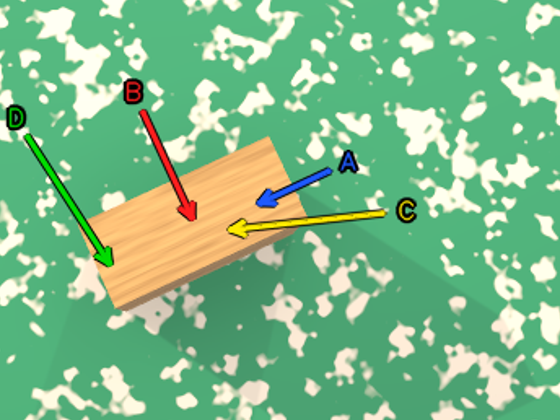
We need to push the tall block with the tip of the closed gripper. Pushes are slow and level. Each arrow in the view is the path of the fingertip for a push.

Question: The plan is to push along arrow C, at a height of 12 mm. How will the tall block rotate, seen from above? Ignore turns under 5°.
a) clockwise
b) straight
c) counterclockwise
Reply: b
